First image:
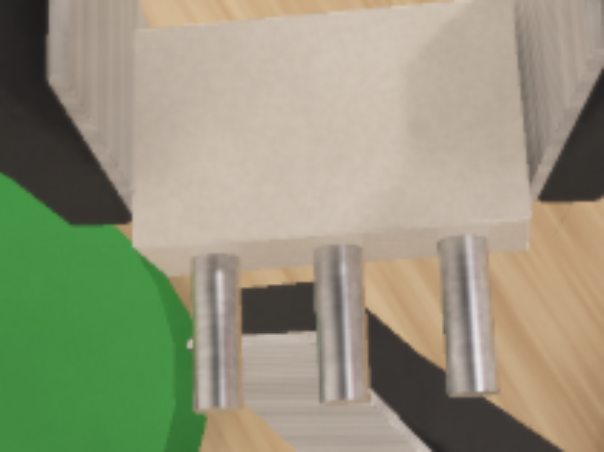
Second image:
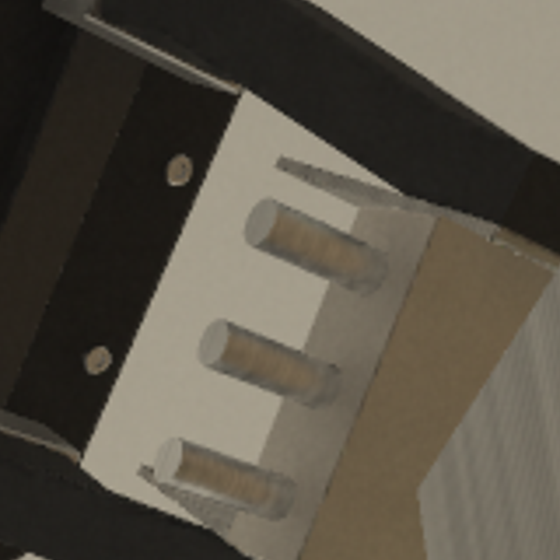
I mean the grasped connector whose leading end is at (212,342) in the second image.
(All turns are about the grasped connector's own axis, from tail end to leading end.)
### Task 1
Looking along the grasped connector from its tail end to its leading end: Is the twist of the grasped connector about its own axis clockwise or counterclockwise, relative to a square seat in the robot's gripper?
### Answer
clockwise
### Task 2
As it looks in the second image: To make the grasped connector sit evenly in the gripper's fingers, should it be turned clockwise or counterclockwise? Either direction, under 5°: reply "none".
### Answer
clockwise
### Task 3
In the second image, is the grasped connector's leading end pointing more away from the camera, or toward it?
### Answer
toward
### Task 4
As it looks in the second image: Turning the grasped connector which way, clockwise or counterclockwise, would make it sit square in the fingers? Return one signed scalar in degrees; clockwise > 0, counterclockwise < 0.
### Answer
6
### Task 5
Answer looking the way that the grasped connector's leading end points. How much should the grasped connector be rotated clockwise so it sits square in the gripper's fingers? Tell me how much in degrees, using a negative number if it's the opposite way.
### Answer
-6
